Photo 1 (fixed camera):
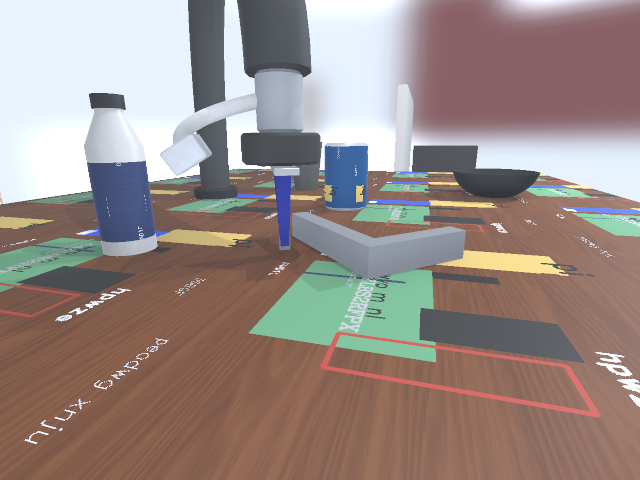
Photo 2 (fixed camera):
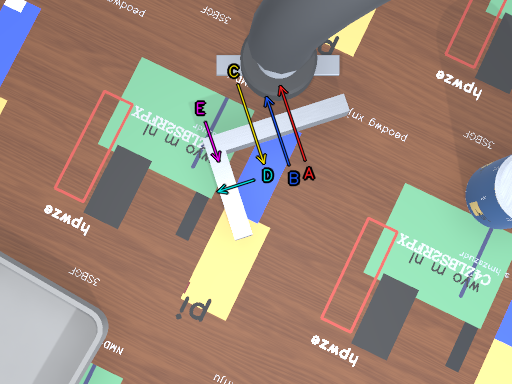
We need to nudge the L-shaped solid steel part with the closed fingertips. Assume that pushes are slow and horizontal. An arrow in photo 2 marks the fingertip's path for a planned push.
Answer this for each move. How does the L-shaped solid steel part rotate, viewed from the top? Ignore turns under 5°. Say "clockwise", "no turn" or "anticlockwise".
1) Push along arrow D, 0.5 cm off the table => clockwise
